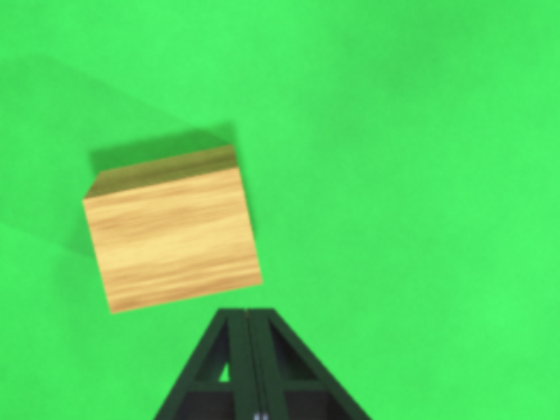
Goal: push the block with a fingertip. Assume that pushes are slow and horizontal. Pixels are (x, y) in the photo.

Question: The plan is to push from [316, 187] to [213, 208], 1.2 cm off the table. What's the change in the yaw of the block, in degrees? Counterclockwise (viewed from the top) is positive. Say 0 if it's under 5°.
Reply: 0

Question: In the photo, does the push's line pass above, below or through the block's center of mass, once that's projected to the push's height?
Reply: Through it

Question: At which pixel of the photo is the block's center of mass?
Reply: [175, 223]
